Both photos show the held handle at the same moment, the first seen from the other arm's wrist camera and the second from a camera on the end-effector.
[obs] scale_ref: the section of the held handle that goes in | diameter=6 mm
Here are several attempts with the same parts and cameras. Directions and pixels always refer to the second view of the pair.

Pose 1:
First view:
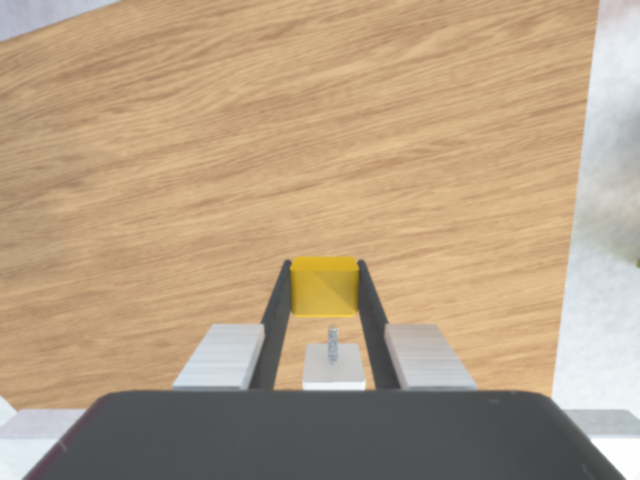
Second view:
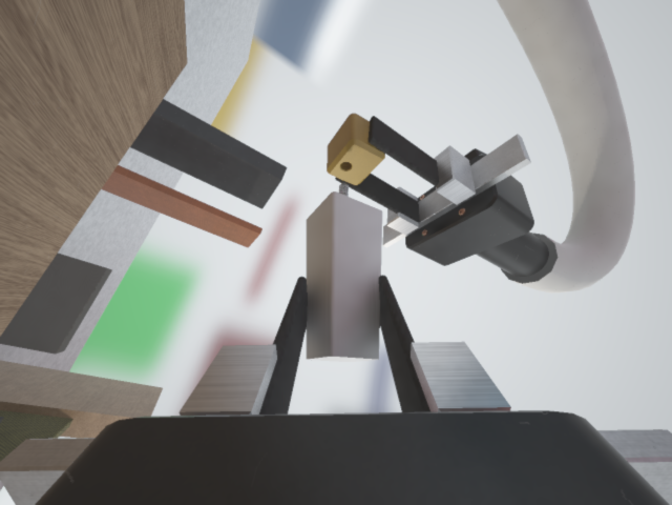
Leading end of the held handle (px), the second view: (343,186)
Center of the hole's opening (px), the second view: (346,166)
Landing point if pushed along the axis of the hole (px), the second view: (343,168)

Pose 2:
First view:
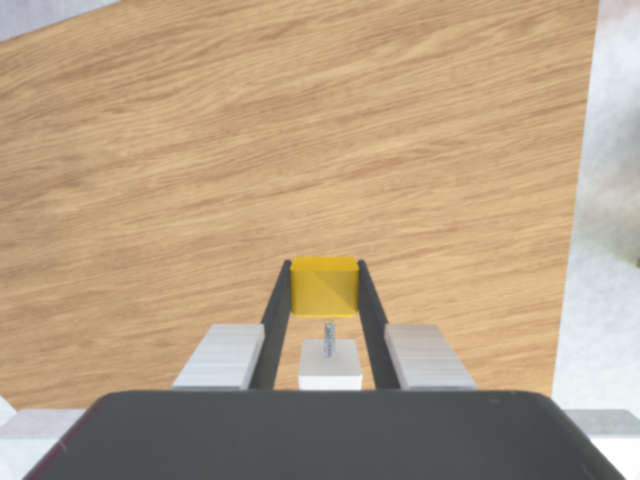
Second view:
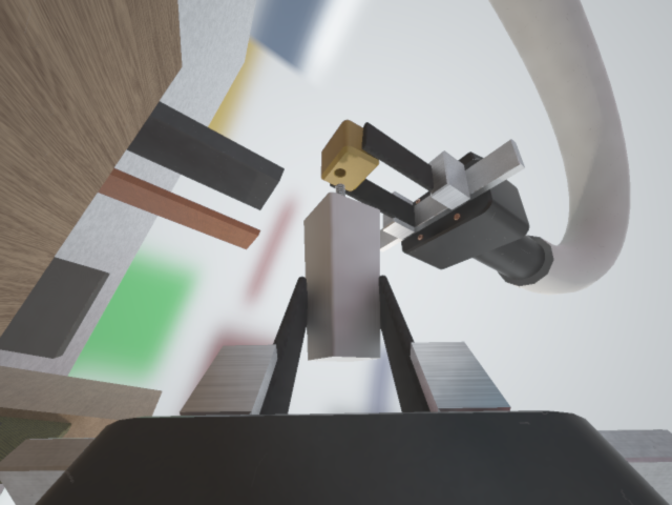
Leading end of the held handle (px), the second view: (340,186)
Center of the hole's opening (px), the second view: (340,173)
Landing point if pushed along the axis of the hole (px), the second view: (340,173)

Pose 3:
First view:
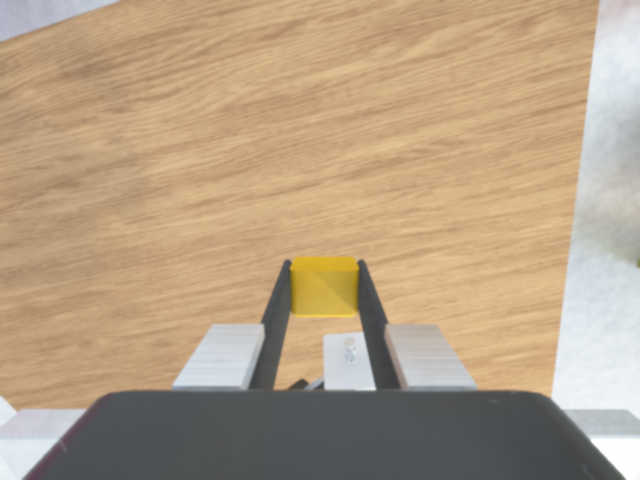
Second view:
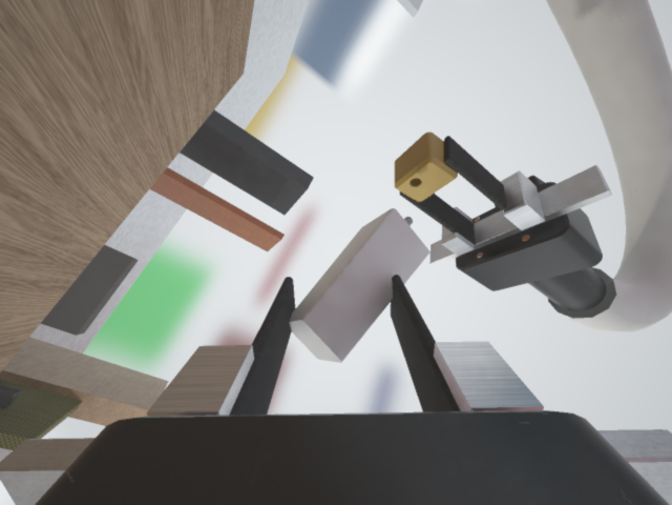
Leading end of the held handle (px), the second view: (409,220)
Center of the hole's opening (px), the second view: (415,182)
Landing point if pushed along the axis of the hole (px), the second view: (408,195)

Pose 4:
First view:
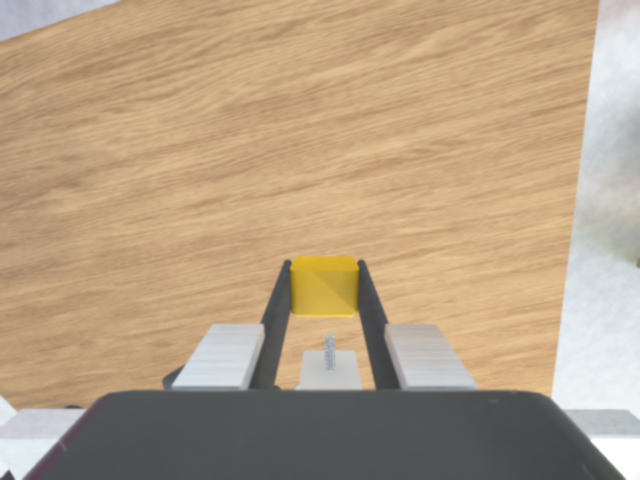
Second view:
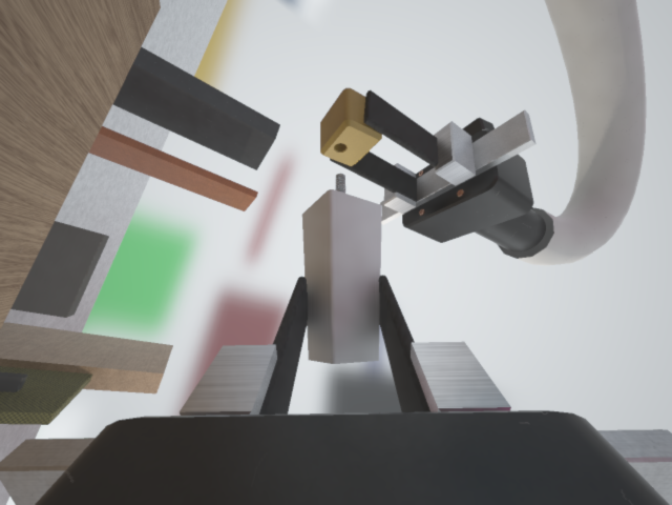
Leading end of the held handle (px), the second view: (340,176)
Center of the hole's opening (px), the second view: (340,148)
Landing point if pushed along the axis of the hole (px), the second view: (339,148)

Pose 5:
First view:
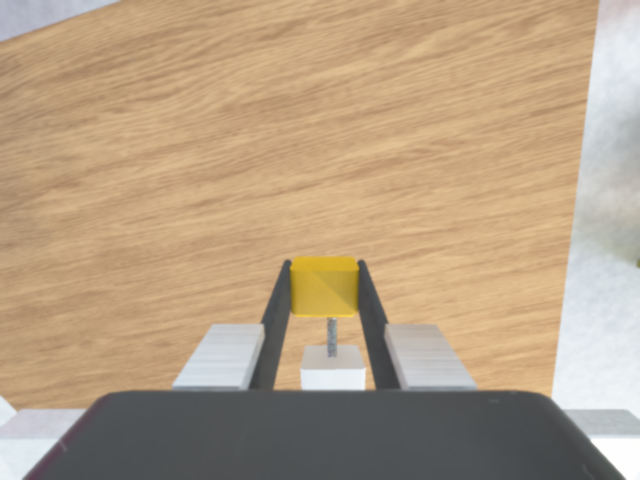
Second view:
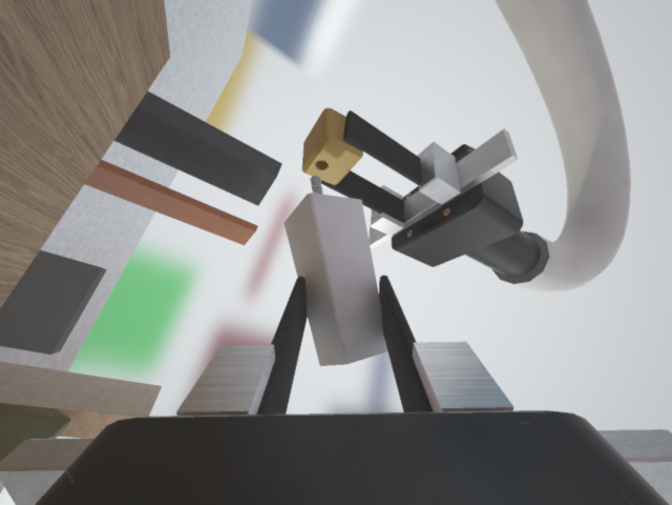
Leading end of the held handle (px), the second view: (314,178)
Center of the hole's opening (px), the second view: (321,165)
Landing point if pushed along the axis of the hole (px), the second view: (315,164)
